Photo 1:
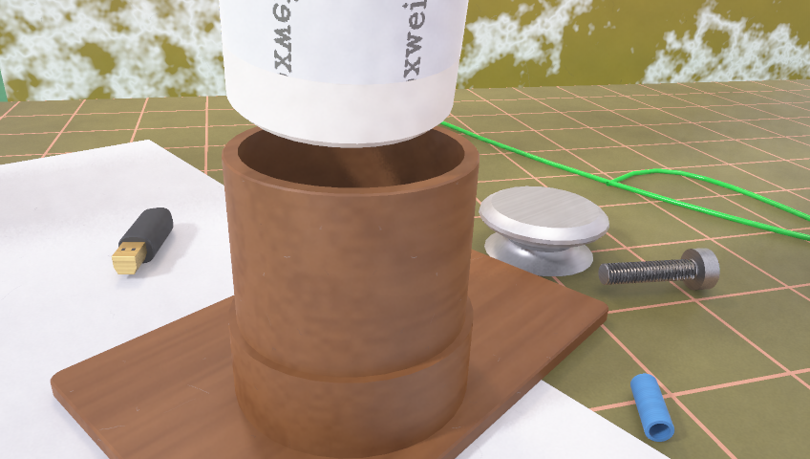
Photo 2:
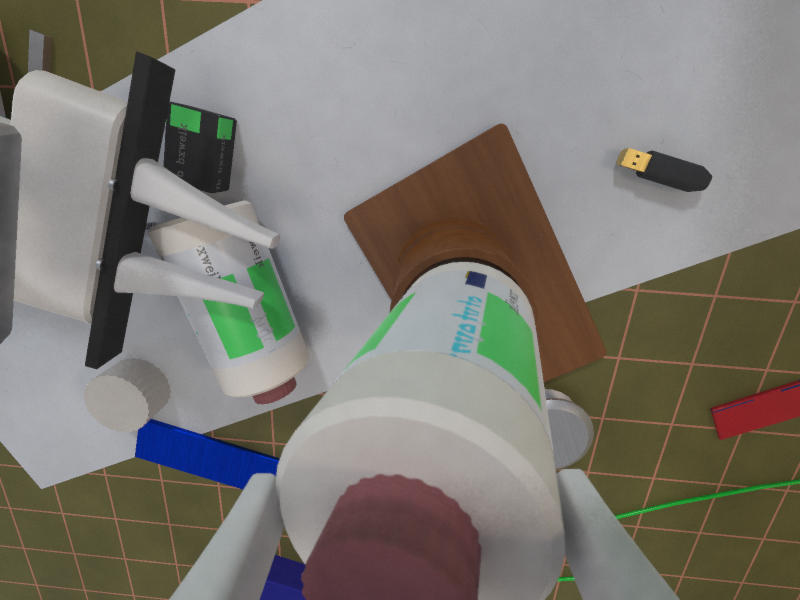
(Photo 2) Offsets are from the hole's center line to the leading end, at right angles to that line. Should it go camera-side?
No.
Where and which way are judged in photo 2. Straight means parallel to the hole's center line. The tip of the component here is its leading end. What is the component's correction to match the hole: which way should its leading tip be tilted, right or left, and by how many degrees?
Left, 10.5 degrees
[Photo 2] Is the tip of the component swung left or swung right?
It's swung right.
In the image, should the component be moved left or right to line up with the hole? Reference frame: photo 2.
Left
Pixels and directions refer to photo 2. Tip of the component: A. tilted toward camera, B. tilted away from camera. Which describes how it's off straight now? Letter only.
B
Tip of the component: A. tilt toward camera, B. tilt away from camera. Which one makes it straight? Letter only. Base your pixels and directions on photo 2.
A
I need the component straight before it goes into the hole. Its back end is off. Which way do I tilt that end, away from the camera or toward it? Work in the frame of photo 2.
Away from the camera.
